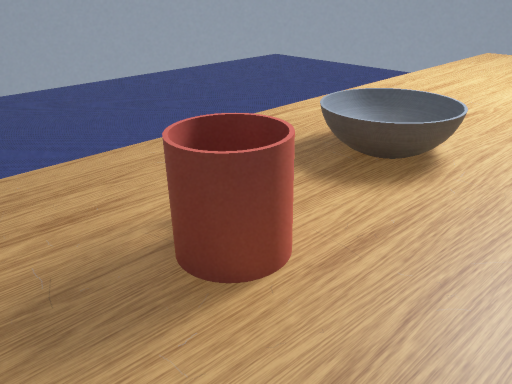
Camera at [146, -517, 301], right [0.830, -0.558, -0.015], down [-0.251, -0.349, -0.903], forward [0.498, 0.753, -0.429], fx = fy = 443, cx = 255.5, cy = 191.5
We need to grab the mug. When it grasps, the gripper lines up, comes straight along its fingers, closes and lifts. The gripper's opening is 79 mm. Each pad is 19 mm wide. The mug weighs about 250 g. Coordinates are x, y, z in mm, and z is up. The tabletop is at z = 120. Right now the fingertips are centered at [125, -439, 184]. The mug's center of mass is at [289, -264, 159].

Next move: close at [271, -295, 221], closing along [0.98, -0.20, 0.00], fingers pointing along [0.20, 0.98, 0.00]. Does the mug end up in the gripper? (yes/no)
no
